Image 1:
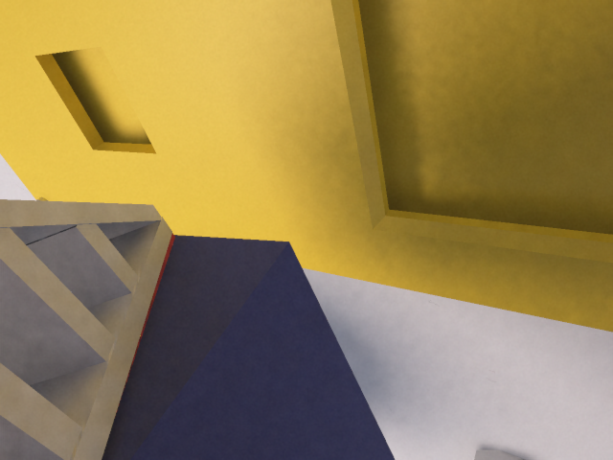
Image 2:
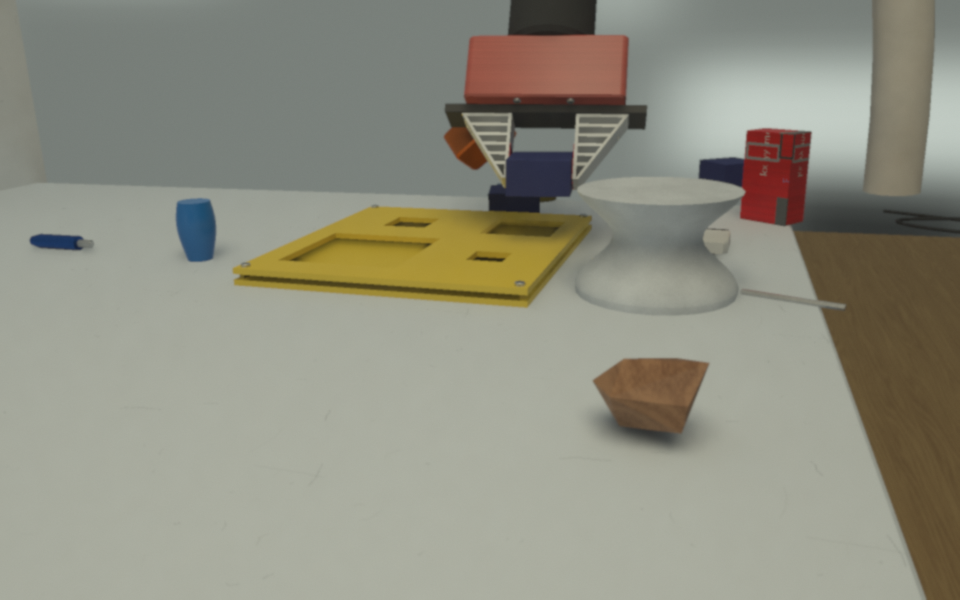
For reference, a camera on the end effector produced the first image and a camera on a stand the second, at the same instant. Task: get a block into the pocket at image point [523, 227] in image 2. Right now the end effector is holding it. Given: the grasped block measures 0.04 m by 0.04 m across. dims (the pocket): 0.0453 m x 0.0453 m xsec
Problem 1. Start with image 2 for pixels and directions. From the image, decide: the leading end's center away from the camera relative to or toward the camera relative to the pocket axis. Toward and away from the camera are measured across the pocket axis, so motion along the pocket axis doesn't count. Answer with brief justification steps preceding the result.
Image 2: leading end at (540, 191), pocket at (523, 227)
Image 1: leading end at (227, 343), pocket at (546, 93)
Let g be the gap along the axis, d the offset away from image 2's camera, and s the offset to the right in image 2
s ≈ 11.5 mm
In image 2 it looks 23.1 mm out along the axis: 0.98 g + 0.21 d = 23.1
In image 1 it looks -30.3 mm across the axis (right is positive): 0.93 d + 0.36 s = -30.3
Solving: g = 31.5 mm, d = -37.0 mm
Answer: toward

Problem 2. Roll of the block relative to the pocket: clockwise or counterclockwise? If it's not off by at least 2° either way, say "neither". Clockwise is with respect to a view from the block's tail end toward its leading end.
counterclockwise
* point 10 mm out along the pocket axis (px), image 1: (534, 138)
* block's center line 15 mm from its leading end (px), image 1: (153, 446)
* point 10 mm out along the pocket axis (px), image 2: (523, 213)
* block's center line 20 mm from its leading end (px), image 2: (540, 160)
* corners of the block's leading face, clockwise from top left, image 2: (513, 185), (574, 186), (570, 197), (505, 196)
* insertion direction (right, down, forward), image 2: [0.02, 0.95, 0.30]
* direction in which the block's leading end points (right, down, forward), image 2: [0.02, 0.95, 0.30]
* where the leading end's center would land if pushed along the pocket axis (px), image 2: (540, 239)
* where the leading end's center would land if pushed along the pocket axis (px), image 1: (325, 203)

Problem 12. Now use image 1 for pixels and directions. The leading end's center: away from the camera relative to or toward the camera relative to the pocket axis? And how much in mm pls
away, 33.6 mm
